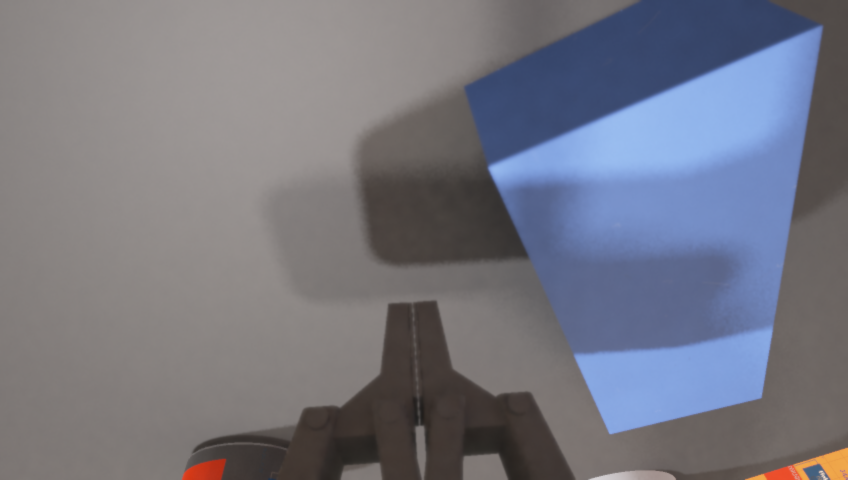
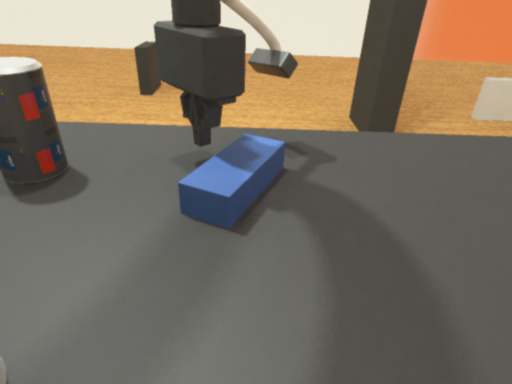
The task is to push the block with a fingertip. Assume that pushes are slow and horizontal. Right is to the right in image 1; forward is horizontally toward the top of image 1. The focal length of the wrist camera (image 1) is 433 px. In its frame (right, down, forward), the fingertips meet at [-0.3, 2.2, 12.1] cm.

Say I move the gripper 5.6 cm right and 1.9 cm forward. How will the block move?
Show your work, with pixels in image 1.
The push goes from [413, 319] to [633, 262].
In image 1, it goes mostly right.
The center of mass is at [641, 273]. Projected to the push's height, it's at [659, 303].
The push's line passes above the center of mass.
Pushing right, above the center of mass, turns it clockwise.
Answer: It slides, and turns clockwise by about 20° (seen from above).

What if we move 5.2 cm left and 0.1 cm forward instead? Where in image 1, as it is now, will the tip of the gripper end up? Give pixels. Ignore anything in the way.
[222, 327]
